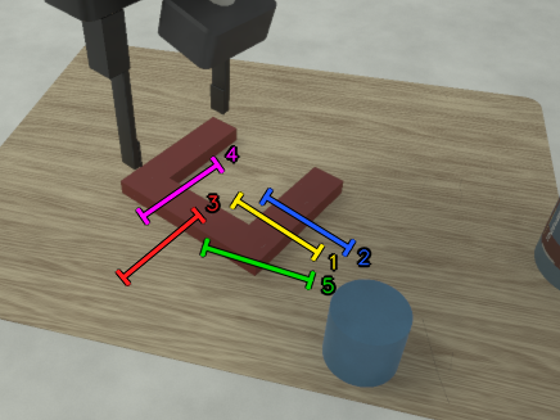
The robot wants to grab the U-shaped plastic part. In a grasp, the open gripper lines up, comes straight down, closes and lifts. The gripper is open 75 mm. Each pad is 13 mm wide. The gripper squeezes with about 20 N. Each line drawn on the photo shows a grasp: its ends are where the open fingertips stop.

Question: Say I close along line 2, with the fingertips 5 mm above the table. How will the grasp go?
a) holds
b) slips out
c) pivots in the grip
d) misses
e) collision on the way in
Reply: a
